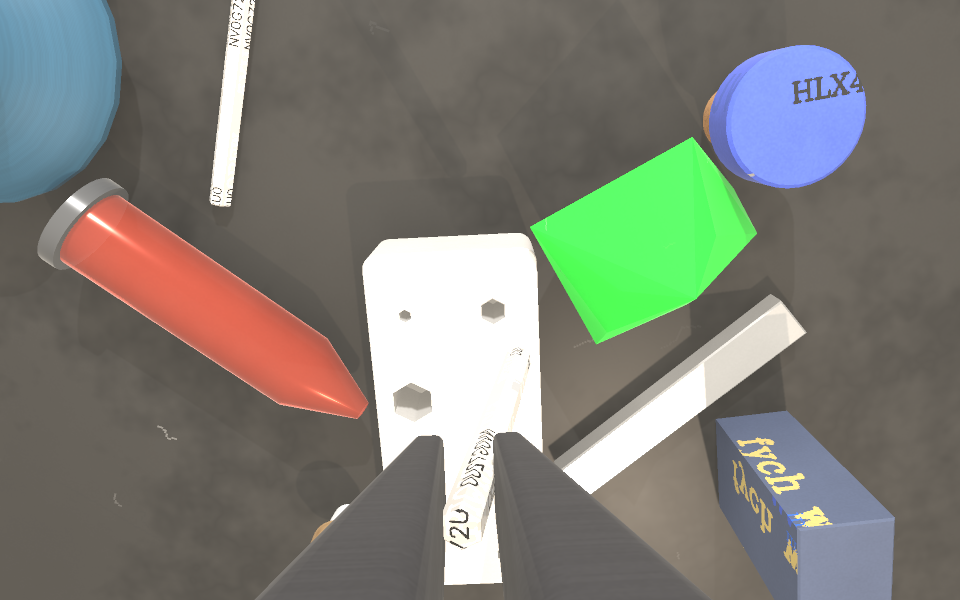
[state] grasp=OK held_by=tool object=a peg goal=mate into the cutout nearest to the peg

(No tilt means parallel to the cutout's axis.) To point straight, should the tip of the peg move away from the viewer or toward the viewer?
toward

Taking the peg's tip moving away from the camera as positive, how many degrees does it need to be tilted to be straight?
-2°

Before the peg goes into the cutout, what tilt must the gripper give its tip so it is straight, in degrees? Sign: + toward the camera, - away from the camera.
+2°

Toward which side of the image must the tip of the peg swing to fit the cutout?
Left

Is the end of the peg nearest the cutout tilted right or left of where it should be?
right

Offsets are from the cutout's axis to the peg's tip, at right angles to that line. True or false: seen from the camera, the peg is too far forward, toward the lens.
False

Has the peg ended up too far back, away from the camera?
Yes

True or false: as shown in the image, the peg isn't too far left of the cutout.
True

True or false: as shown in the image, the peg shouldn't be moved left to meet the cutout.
False
